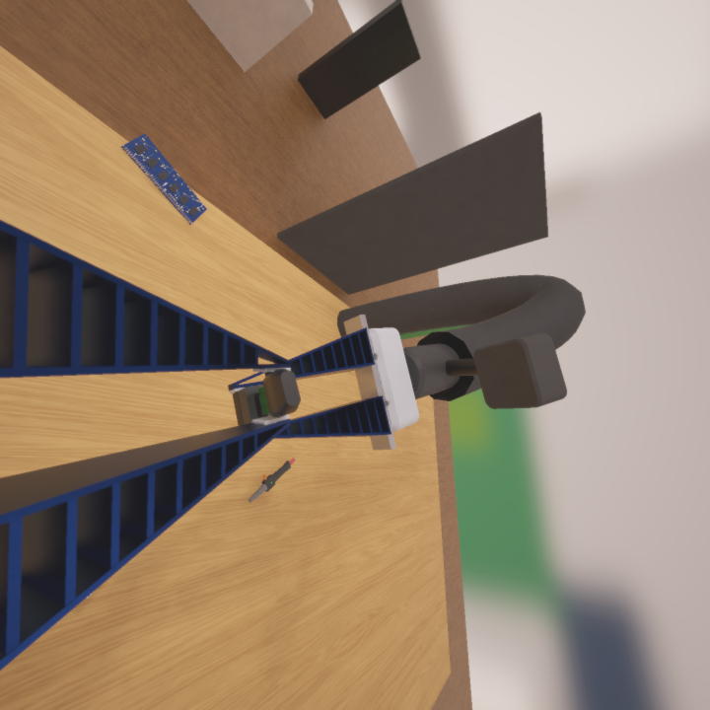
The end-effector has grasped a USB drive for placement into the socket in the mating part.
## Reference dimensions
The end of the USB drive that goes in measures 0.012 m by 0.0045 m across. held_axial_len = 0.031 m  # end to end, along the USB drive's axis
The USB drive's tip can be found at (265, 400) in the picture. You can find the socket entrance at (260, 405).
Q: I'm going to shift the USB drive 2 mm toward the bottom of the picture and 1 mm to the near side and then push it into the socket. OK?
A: No. Tilt the USB drive's back end 3 degrees toward the bottom of the picture, pivoting on its leading end. Then make that move, and push it straight in.

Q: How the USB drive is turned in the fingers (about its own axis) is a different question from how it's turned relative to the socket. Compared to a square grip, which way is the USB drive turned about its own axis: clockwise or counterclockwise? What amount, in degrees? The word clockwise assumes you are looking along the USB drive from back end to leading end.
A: 9 degrees counterclockwise

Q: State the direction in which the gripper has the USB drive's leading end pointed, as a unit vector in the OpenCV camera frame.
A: [-0.53, 0.27, 0.80]

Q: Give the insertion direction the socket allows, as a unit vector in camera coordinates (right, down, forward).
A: [-0.54, 0.21, 0.81]

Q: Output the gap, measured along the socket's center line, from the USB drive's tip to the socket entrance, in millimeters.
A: 5

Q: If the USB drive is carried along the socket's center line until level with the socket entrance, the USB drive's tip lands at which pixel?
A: (262, 401)

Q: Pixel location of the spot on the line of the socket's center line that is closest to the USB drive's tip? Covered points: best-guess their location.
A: (264, 404)

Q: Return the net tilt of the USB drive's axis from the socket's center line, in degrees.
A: 3
